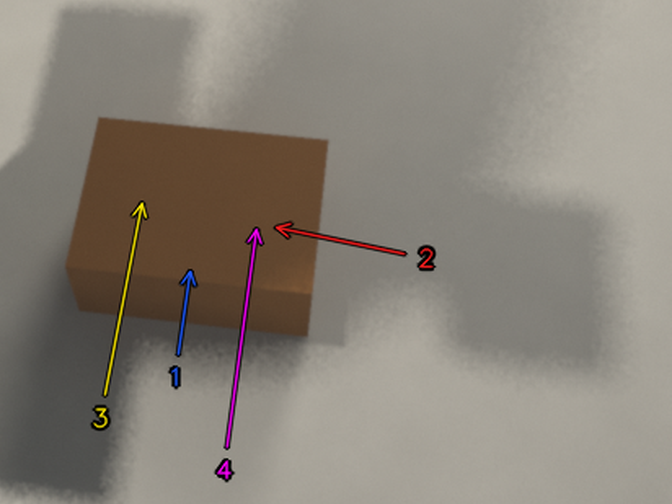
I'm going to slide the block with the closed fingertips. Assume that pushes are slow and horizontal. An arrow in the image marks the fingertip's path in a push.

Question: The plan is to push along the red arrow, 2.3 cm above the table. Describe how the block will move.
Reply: It slides along with almost no turn.
